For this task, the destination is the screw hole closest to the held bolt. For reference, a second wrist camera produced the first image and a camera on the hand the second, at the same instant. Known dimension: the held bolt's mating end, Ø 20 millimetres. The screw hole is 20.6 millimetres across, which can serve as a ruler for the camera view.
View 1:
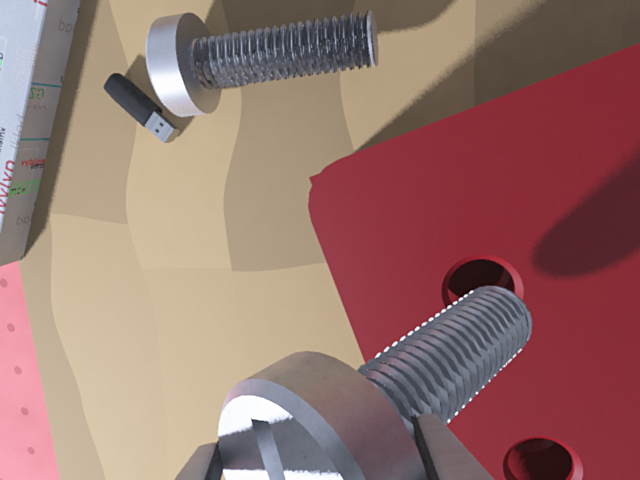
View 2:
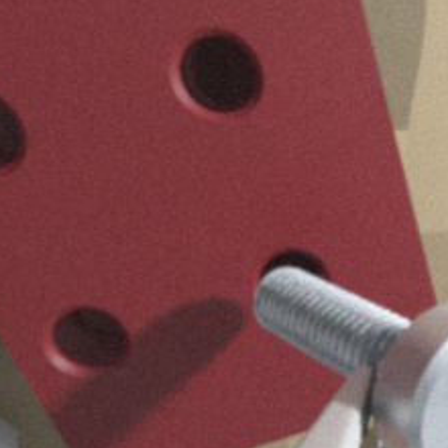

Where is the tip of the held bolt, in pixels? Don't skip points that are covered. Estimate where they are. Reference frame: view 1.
[497, 318]
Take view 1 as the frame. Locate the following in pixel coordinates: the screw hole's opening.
[481, 292]
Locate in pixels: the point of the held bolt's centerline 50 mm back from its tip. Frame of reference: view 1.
[396, 400]
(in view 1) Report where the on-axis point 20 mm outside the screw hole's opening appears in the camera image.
[488, 315]
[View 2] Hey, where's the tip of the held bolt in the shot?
[282, 298]
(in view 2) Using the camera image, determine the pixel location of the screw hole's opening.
[292, 284]
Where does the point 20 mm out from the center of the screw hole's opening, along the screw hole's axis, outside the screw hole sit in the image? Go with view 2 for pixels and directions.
[292, 307]
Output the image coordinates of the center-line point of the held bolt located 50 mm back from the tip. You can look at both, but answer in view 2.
[387, 354]
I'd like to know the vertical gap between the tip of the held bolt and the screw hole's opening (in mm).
17.5 mm
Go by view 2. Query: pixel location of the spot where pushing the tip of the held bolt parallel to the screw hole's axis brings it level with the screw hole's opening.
[283, 279]
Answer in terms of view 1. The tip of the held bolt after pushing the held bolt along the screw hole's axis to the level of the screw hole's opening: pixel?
[491, 297]
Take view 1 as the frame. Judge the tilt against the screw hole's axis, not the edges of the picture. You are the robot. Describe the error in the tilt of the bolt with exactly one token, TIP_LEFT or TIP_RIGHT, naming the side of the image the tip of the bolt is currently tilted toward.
TIP_RIGHT
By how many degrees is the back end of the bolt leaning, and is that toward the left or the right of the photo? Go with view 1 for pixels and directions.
29°, toward the left.
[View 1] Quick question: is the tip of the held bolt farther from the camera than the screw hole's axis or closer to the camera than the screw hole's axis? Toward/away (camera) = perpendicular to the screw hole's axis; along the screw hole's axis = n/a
farther
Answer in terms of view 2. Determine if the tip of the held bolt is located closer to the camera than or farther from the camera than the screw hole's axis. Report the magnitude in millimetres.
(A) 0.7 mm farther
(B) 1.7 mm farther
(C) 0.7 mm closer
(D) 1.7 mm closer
D
